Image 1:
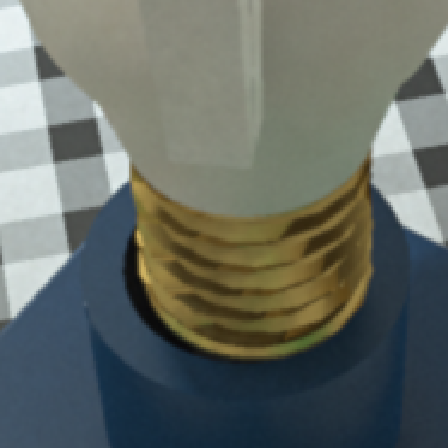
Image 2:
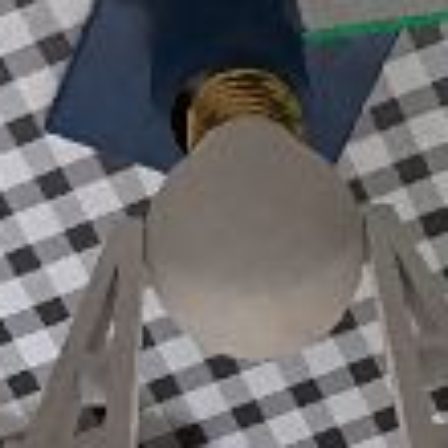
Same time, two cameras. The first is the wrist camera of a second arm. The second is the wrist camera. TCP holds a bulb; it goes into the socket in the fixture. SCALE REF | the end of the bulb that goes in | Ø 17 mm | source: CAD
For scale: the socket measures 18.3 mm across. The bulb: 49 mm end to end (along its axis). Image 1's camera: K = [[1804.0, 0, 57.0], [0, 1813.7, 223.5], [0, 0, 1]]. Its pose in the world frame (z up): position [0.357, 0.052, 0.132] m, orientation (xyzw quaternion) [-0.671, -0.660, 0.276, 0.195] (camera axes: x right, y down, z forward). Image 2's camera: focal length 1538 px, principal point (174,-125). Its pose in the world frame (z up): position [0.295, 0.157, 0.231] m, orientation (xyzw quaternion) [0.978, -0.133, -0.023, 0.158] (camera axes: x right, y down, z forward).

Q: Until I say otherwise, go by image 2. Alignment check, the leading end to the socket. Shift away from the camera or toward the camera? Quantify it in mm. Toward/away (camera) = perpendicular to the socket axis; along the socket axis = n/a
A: 1 mm away

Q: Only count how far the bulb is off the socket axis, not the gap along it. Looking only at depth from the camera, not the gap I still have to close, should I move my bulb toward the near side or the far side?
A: Toward the far side.

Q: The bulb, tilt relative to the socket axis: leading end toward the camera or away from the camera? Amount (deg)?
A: 0°

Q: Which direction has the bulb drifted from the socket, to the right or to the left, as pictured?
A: It has drifted to the right.

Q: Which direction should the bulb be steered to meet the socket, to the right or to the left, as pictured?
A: It should be steered to the left.
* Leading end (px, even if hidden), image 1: (255,272)
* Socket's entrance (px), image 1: (243,262)
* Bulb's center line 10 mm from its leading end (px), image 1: (251,184)
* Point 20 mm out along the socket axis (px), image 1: (233,78)
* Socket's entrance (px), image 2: (232,120)
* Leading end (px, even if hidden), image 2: (243,116)
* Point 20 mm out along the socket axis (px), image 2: (236,188)
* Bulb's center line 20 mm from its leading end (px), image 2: (249,184)
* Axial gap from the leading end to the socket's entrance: 1 mm
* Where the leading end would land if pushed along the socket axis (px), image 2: (243,112)
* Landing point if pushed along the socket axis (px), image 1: (255,282)

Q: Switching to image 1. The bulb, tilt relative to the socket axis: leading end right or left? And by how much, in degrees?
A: 0°
